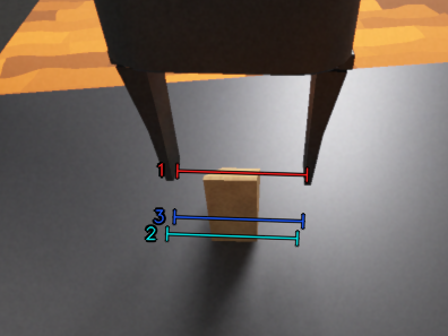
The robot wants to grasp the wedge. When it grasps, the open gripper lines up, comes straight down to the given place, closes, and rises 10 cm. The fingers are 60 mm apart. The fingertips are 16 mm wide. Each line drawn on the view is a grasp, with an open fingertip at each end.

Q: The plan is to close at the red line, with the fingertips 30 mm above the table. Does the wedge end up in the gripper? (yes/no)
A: yes
